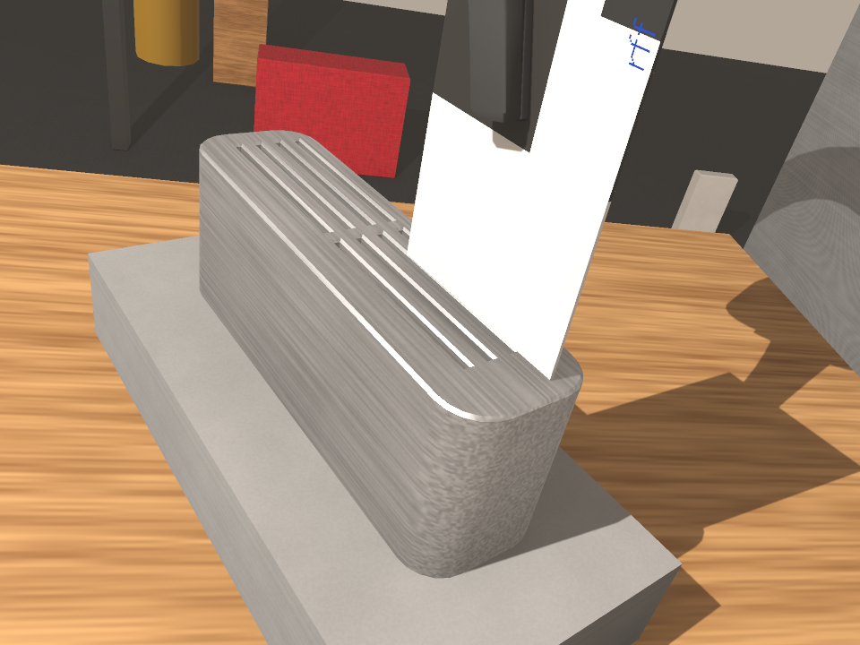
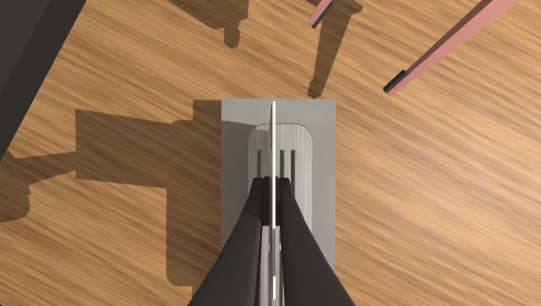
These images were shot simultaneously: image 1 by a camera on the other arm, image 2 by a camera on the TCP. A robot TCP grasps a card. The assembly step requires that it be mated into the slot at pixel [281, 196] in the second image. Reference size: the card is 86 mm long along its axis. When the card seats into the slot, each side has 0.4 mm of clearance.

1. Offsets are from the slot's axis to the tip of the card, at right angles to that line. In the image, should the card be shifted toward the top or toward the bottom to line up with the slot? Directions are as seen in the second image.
Toward the bottom
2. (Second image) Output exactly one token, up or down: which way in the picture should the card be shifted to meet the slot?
down
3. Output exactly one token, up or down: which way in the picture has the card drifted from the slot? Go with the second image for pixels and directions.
up
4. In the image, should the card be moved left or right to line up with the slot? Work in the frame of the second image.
Right
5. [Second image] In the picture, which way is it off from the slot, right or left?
left
